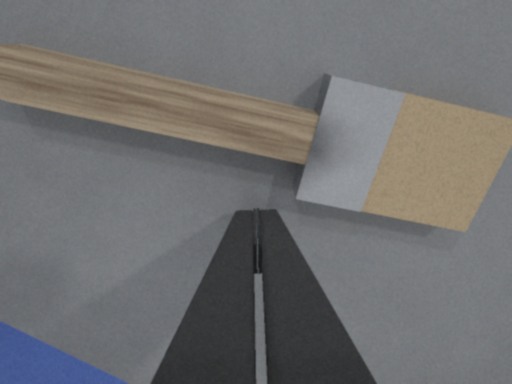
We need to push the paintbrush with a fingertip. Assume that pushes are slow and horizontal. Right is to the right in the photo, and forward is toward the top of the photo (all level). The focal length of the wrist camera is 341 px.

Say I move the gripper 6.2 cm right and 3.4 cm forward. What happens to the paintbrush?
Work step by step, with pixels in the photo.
The push goes from (256, 221) to (418, 142).
In the photo, it goes mostly right.
The center of mass is at (305, 136).
The push's line passes below the center of mass.
Pushing right, below the center of mass, turns it counterclockwise.
Answer: It slides, and turns counterclockwise by about 20° (seen from above).
